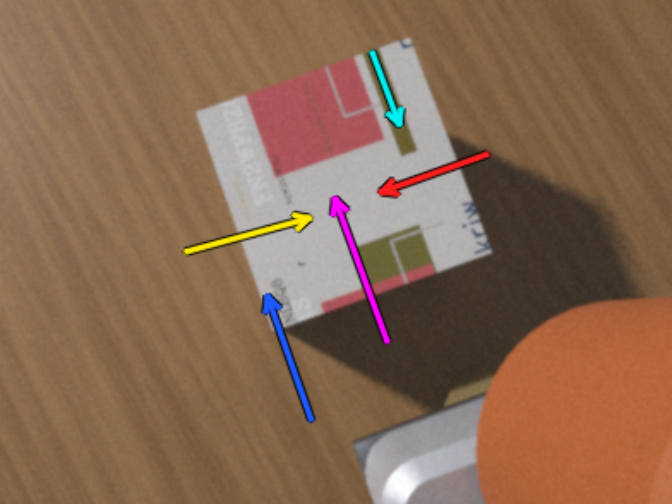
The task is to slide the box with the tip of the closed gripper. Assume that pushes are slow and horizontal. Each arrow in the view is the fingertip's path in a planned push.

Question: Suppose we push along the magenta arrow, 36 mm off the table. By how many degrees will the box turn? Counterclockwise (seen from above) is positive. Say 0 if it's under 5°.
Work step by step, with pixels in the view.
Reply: The push goes from [387, 341] to [335, 199].
In the view, it goes mostly up.
The center of mass is at [336, 200].
The push's line passes through the center of mass.
Pushing up, through the center of mass, slides it with almost no turn.
Answer: 0
